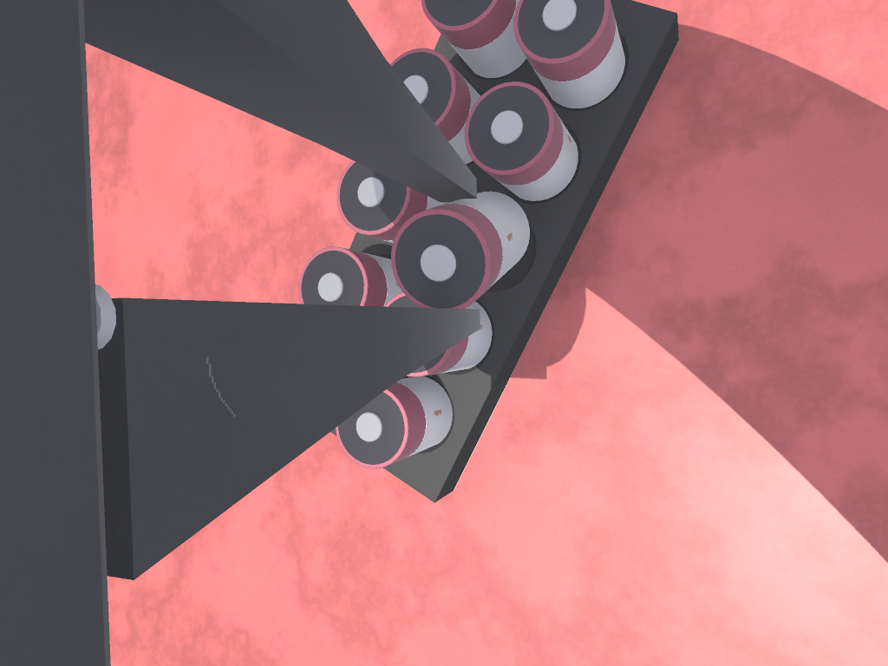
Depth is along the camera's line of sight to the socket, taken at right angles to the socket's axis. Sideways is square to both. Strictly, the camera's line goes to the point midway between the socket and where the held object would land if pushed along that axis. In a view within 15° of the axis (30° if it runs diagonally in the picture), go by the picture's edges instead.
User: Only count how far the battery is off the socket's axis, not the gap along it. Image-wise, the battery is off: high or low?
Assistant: High
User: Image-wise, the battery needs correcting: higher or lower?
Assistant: Lower
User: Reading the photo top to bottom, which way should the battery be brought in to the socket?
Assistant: Toward the bottom
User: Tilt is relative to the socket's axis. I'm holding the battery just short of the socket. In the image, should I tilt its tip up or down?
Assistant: Down
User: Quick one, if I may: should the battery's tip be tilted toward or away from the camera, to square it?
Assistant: Toward
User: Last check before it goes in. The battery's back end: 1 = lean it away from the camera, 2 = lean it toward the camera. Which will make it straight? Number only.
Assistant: 1
